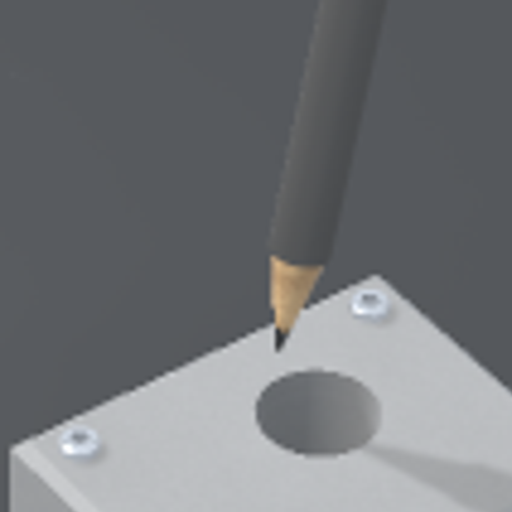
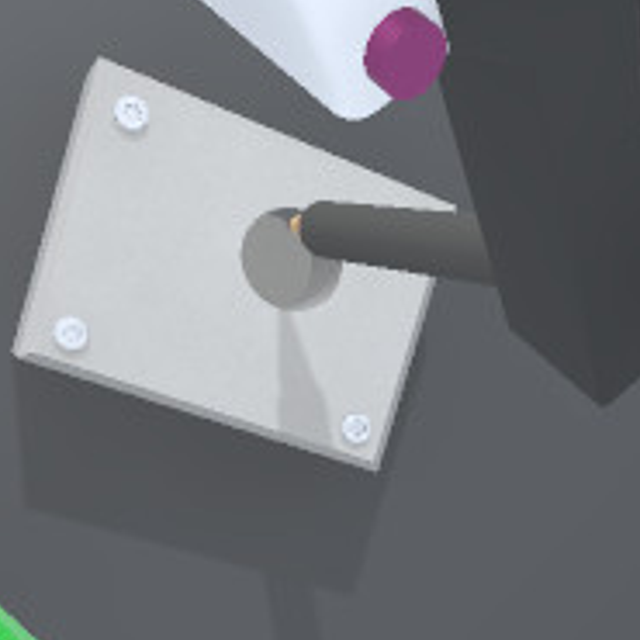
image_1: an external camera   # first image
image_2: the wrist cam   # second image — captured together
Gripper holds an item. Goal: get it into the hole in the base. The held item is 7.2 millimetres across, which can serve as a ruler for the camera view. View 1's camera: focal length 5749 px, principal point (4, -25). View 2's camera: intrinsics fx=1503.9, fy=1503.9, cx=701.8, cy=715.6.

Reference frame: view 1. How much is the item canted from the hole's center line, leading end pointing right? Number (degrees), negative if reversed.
-8
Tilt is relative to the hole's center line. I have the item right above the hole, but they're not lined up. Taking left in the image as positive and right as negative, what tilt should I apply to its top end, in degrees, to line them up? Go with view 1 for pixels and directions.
8°
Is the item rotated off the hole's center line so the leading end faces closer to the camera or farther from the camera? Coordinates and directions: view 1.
Closer
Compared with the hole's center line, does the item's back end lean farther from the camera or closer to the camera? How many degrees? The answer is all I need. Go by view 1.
Farther, 5°
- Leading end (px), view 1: (278, 349)
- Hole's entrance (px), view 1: (318, 413)
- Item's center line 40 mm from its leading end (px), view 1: (342, 55)
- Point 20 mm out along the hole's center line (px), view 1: (325, 278)
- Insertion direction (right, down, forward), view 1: [0.00, 0.79, 0.62]
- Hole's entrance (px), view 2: (292, 259)
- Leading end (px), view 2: (288, 224)
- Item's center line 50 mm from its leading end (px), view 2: (441, 244)
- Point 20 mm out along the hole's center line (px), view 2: (321, 257)
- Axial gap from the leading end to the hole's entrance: 8.6 mm
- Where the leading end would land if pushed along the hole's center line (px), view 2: (276, 226)
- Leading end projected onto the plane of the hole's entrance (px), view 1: (275, 406)
